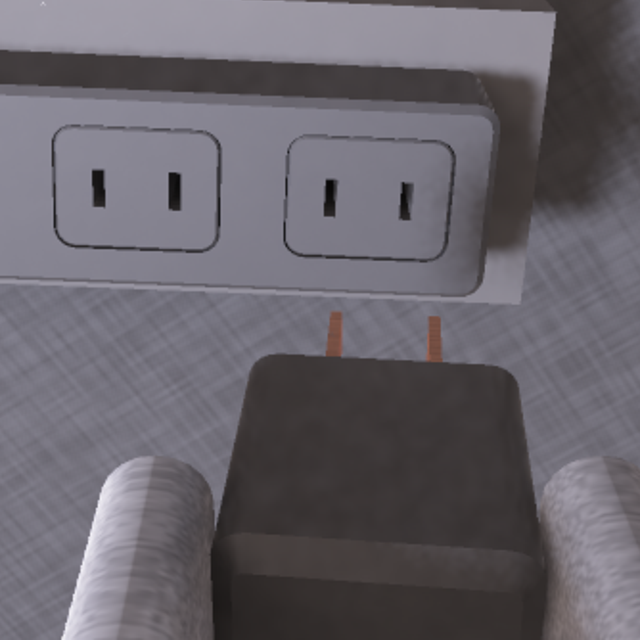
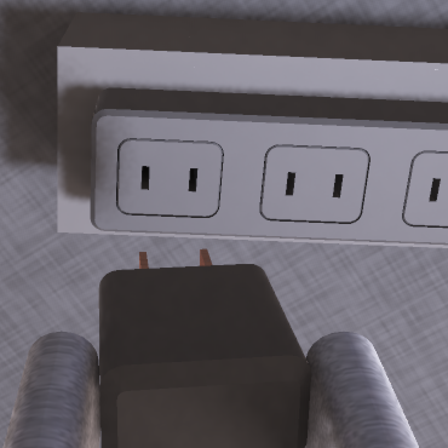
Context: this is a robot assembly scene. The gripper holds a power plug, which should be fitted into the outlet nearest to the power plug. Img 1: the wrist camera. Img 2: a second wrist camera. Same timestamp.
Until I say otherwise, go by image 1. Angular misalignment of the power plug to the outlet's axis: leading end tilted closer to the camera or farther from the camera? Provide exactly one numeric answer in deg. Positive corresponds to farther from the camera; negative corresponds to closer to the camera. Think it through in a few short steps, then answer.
If it were straight, the power plug would be seen about 33° from end-on
It's seen about 36° from end-on
Its tail end leans 36 - 33 = 3° farther from the camera, so its leading end points closer to the camera
=> -3
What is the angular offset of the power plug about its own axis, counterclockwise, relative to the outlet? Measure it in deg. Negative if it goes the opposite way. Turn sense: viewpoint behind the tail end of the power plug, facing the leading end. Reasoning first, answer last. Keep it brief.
Across its leading end, its midline runs from (330, 329) to (439, 335)
Matched to the outlet, that would run from (330, 327) to (438, 337)
So it's rolled about 3° counterclockwise
=> 3
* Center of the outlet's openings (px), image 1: (368, 199)
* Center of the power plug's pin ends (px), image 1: (384, 332)
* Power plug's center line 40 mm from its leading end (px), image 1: (376, 580)
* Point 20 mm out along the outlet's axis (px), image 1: (376, 257)
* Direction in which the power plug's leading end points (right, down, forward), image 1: [0.09, -0.37, 0.93]
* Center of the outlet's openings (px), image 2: (169, 178)
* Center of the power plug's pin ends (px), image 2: (172, 263)
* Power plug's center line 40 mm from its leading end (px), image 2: (202, 395)
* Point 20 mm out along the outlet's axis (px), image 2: (170, 215)
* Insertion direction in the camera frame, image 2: [0.00, -0.30, 0.95]
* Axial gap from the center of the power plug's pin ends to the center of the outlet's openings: 40.3 mm
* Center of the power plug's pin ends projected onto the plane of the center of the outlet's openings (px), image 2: (169, 178)
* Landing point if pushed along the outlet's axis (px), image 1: (368, 199)
